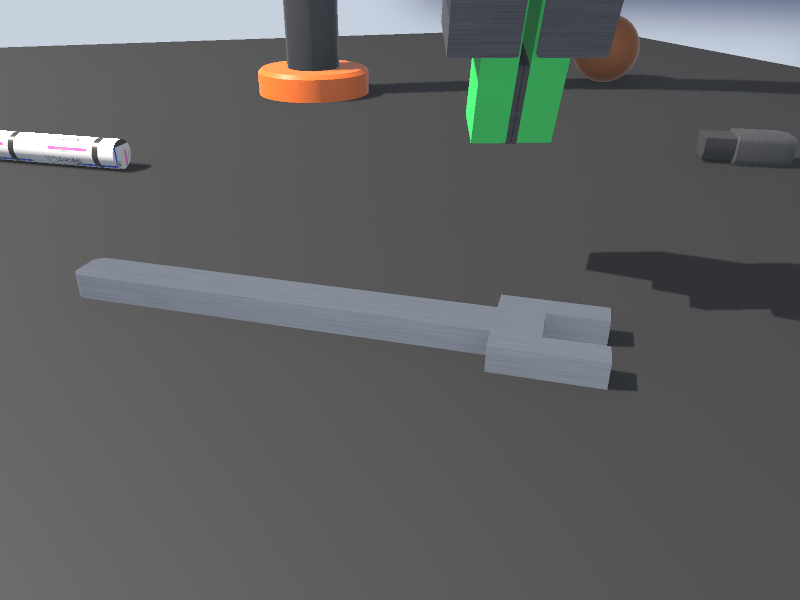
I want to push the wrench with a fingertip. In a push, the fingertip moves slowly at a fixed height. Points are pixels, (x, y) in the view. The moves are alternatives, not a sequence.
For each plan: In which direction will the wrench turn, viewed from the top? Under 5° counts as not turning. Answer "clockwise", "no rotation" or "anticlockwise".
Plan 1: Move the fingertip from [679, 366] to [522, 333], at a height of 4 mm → no rotation
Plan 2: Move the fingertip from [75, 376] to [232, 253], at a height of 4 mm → clockwise
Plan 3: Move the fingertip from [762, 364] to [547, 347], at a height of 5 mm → no rotation
